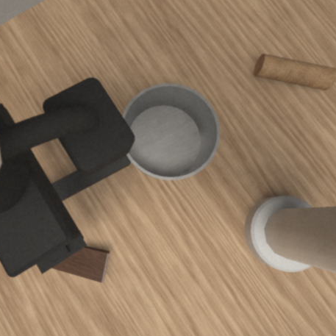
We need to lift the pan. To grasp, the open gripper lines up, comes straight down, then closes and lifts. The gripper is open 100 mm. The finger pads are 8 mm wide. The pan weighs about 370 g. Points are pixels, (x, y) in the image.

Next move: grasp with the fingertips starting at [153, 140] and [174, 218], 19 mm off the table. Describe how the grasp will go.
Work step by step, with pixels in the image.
Way in: clear.
The fingers overlap it by 27 mm from their tips.
Width at the pads: 10 mm
Once gripped, the pads press on it about 15° from head-on.
Weight: about 370 g
Center of mass: [158, 141], 49 mm horizontally from the middle of where it's gripped
That's more twist than the pads can resist.
Answer: It swings in the fingers, since they grip too far from its center of mass.
